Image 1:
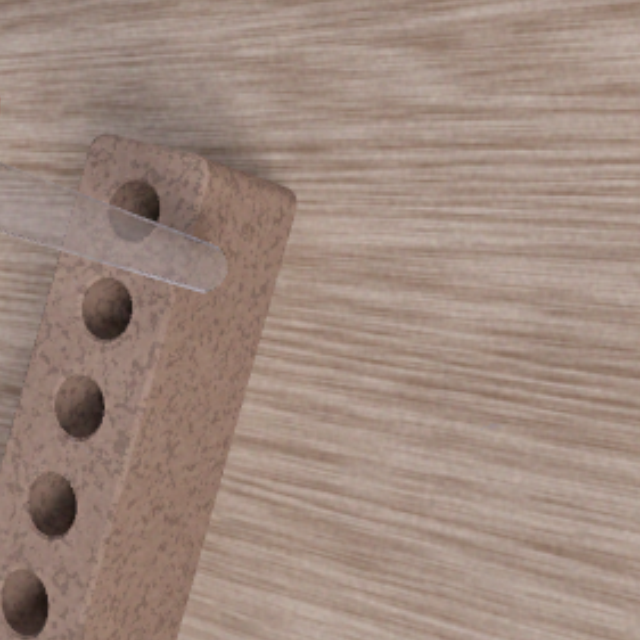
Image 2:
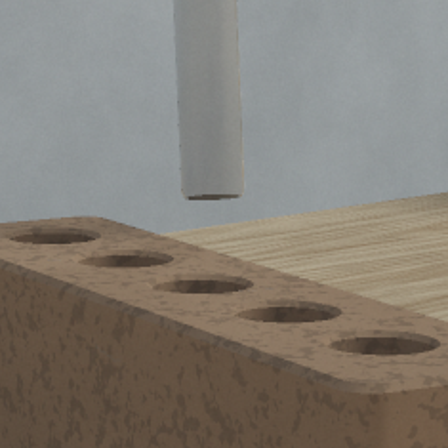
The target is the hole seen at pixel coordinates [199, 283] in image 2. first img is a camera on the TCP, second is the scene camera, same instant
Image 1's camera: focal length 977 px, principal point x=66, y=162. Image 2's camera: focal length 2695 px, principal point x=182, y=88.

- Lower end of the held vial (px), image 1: x=207, y=268
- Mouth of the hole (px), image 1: x=77, y=406
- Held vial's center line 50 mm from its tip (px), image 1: x=26, y=206
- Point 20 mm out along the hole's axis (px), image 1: x=8, y=408
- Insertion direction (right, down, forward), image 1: [0.60, 0.18, 0.78]
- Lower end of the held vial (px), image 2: x=213, y=197
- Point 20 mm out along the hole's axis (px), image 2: x=201, y=119
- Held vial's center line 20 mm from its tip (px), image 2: x=206, y=49
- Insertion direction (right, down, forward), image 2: [-0.01, 0.99, 0.12]
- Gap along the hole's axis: 4.4 mm
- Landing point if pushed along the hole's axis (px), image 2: x=213, y=229
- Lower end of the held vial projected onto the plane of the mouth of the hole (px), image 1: x=219, y=270
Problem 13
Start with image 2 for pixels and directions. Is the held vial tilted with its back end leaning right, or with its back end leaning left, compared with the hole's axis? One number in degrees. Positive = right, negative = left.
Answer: -2.8
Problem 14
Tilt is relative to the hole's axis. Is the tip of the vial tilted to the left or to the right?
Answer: The tip is tilted to the right.
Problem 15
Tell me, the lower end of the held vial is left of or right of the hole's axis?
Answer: Right
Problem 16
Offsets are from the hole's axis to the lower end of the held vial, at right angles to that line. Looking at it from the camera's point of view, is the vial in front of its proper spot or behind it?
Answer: behind
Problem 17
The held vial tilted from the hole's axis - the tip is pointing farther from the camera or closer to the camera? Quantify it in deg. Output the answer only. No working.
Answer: Closer, 3.2°
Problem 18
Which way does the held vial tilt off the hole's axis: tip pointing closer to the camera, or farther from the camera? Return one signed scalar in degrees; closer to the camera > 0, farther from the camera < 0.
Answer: 3.2
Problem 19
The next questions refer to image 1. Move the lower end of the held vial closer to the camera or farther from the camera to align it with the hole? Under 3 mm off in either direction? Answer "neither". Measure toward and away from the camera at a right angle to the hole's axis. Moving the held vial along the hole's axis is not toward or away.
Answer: Farther
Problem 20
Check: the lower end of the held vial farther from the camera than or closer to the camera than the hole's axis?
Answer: Closer
